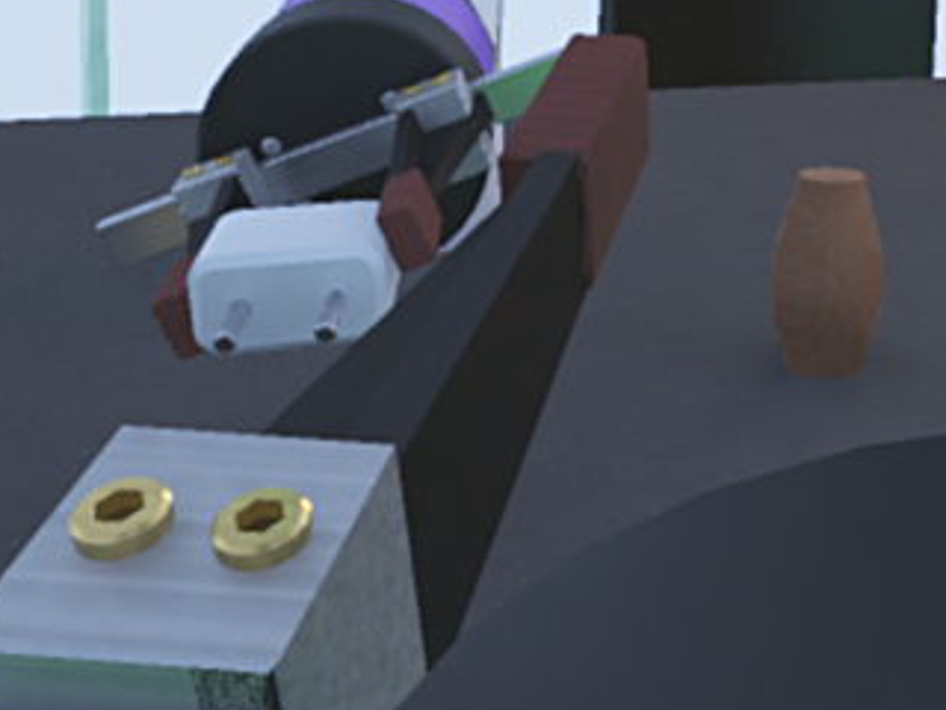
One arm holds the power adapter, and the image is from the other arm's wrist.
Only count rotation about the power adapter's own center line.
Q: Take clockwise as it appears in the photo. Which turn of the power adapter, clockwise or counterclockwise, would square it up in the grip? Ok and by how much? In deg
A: 18° counterclockwise
